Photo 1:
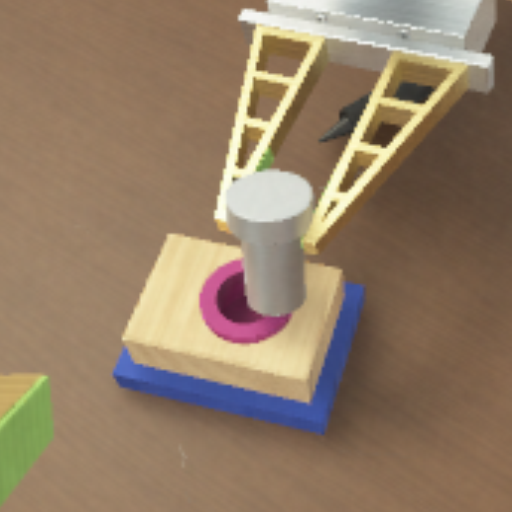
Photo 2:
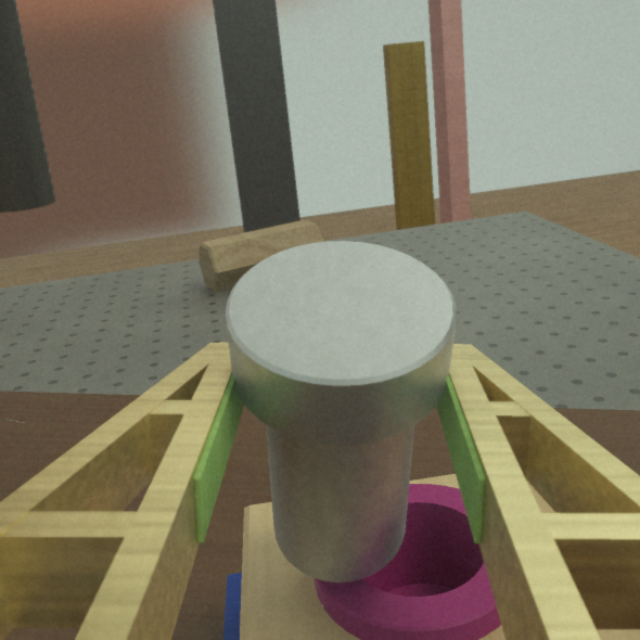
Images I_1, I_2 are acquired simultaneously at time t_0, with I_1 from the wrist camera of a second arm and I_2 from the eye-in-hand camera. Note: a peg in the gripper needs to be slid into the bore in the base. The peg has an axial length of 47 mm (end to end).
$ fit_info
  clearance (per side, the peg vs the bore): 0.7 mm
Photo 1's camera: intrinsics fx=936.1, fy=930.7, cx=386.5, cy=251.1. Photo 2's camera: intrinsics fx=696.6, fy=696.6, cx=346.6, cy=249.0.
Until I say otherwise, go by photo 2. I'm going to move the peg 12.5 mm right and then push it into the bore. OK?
Not yet. Swing the peg's back end 5 degrees left and 18 degrees away from the camera, pivoting on its tip. Then make that move, and slide it straight in.
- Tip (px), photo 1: (276, 300)
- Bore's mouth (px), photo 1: (246, 296)
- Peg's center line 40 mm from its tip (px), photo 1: (270, 211)
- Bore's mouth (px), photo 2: (416, 545)
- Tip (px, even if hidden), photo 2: (339, 527)
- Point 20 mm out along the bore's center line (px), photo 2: (408, 438)
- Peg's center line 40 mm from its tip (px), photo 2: (340, 343)
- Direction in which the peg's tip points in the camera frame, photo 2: [-0.01, 0.83, 0.55]
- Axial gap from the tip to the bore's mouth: 4.8 mm
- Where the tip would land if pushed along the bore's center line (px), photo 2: (342, 552)
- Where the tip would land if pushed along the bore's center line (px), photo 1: (278, 306)
